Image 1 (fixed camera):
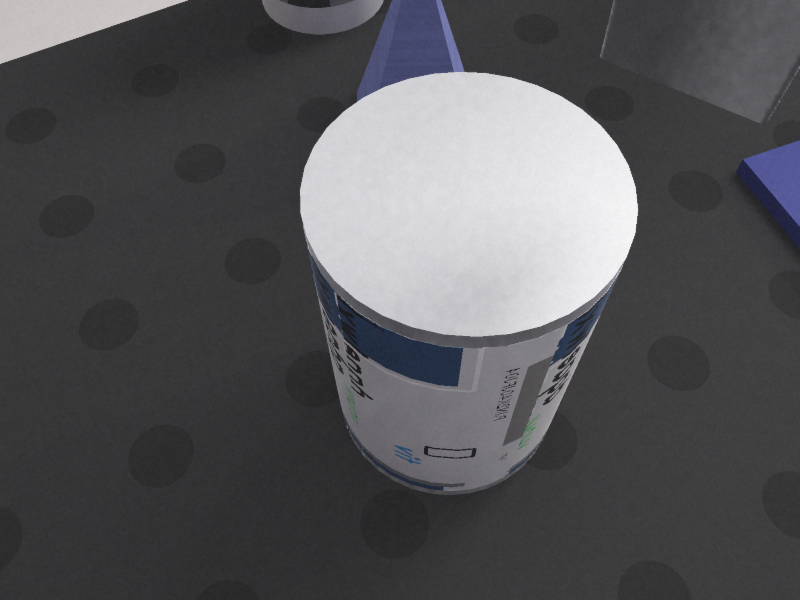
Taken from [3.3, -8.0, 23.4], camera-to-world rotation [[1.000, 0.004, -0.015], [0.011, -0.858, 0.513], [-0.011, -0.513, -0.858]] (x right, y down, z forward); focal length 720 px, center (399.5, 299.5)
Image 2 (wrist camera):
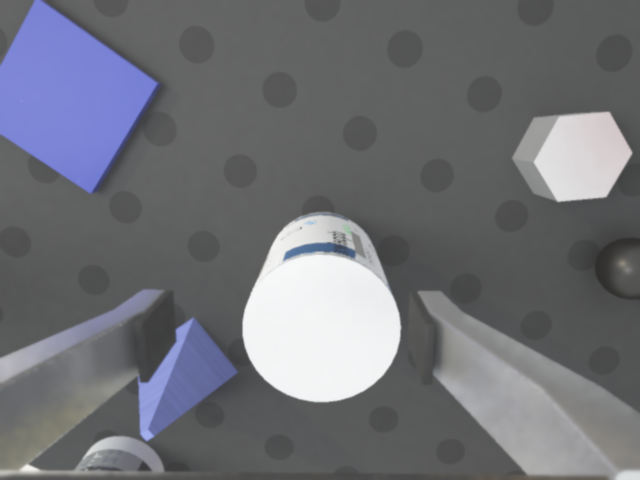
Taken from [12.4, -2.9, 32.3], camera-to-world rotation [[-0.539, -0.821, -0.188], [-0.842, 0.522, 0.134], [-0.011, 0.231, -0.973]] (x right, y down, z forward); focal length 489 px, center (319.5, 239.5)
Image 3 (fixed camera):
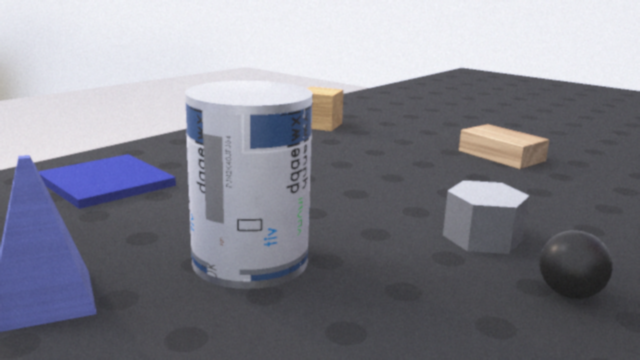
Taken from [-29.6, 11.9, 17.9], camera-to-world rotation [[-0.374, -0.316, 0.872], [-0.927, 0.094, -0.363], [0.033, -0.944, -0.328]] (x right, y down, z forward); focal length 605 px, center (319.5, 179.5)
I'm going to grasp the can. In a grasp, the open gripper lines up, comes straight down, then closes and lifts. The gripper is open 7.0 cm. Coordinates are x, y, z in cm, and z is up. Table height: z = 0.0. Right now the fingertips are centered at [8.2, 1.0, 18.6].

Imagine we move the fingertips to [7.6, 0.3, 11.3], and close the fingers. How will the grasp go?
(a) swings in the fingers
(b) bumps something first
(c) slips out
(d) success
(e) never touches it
e

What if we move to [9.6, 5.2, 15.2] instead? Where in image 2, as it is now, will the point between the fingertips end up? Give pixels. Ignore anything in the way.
[182, 309]

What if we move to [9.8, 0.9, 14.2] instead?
[278, 240]
